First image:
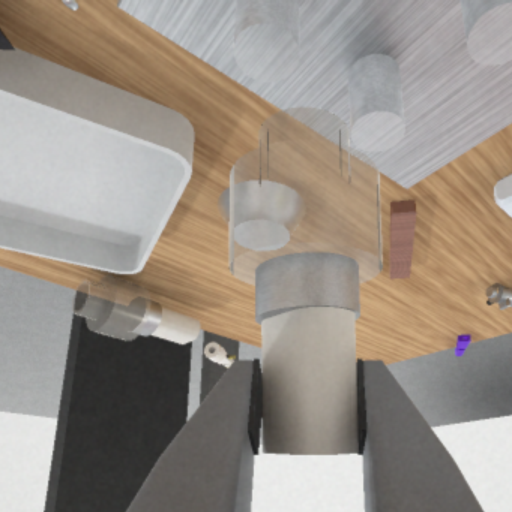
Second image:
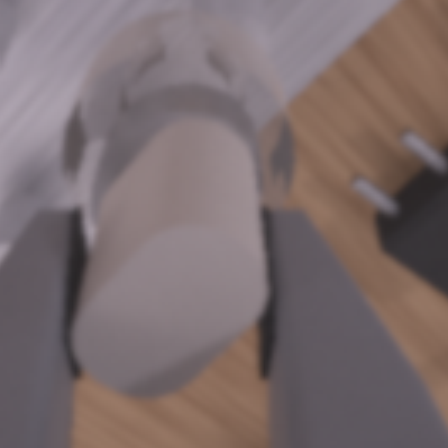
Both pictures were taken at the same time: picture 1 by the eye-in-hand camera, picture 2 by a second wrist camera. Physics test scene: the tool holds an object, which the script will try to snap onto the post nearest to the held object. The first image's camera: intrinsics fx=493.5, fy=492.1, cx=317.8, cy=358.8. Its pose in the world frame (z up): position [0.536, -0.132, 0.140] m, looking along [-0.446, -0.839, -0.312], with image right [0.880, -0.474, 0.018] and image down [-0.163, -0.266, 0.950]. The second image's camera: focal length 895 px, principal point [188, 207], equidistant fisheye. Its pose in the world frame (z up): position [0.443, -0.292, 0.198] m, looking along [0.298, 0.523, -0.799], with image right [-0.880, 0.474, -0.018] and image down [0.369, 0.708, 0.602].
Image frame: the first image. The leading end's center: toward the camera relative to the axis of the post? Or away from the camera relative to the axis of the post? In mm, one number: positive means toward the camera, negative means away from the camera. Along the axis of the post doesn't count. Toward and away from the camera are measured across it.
-3

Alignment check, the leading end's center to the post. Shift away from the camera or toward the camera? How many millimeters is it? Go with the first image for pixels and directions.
3 mm toward
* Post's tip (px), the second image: [229, 47]
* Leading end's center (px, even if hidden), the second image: [183, 86]
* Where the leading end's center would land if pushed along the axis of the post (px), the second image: [185, 33]

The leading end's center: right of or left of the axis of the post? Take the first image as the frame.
Right
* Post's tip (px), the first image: [266, 54]

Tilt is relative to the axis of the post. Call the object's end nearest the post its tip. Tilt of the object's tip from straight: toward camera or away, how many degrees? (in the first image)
Toward, 10.3°

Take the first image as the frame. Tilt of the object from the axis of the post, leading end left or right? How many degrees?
0.7 deg left
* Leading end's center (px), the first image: [304, 135]
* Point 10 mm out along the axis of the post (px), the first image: [266, 84]
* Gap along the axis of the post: 23 mm
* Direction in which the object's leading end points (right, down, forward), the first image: [-0.02, -0.99, 0.14]
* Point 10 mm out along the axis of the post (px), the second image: [230, 69]
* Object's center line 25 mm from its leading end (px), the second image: [180, 136]
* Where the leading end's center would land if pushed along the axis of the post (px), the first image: [303, 65]
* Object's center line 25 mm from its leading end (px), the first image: [305, 229]

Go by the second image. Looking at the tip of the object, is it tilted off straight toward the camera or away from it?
Away

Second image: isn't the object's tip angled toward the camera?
no

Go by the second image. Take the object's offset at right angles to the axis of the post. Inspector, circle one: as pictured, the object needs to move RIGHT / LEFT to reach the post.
Right

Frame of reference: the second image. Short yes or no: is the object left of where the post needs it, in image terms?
Yes
